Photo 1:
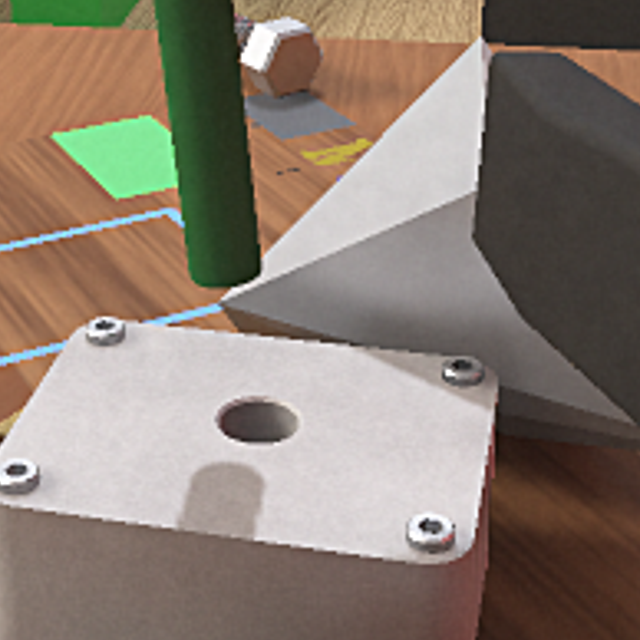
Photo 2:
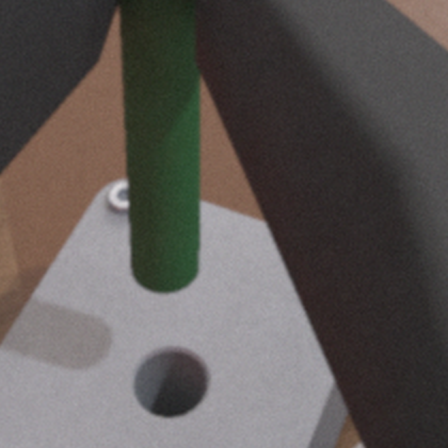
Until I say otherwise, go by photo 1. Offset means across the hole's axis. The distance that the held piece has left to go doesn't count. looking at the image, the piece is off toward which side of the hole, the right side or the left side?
the left side
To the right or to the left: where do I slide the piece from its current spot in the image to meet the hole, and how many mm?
To the right, 4.6 mm
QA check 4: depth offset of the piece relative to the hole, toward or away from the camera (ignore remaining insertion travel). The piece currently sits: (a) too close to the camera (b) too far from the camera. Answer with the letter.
a
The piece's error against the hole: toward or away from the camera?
Toward
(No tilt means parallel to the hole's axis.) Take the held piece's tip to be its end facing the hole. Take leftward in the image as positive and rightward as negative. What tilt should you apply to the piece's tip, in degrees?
5°
